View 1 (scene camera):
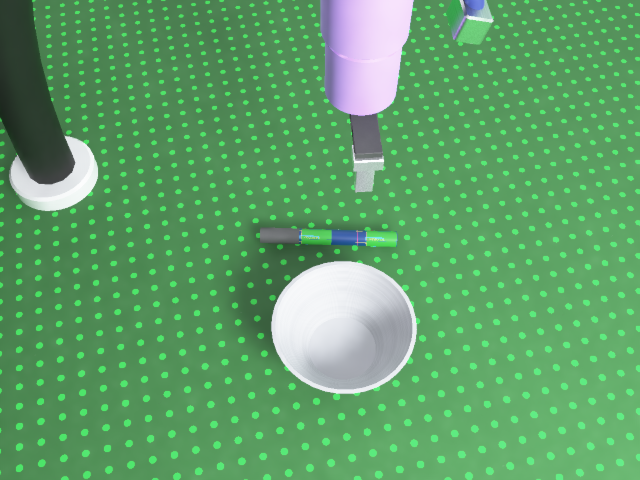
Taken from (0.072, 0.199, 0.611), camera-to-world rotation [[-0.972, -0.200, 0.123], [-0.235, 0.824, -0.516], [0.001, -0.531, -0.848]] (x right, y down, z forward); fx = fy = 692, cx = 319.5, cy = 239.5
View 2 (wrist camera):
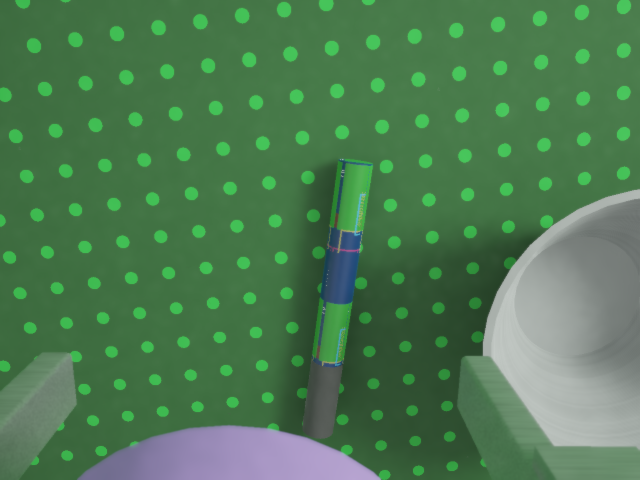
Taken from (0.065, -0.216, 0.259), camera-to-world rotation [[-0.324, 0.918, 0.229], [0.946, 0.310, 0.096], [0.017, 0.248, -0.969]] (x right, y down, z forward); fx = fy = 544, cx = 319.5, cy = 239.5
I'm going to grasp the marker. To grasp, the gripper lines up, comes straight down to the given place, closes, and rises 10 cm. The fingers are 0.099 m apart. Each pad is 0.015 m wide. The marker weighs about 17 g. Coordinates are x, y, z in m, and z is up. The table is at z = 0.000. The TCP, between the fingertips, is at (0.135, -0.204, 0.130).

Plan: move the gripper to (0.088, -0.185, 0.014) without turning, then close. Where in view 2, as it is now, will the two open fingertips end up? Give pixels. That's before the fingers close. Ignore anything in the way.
(247, 171) and (467, 175)

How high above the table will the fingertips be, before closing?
0.014 m

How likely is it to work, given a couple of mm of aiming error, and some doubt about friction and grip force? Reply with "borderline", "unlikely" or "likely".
unlikely
